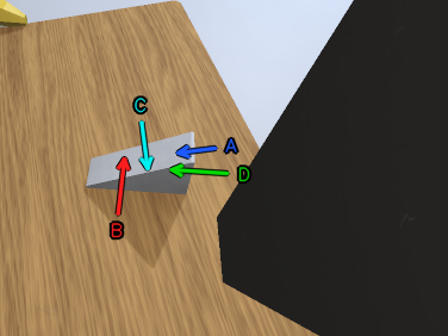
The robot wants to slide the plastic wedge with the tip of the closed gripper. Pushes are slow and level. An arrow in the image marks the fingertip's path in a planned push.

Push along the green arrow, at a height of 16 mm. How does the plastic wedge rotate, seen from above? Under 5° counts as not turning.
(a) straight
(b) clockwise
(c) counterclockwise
a

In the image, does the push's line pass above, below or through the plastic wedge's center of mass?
Through it

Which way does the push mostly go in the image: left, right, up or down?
left

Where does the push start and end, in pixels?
From (227, 173) to (171, 169)
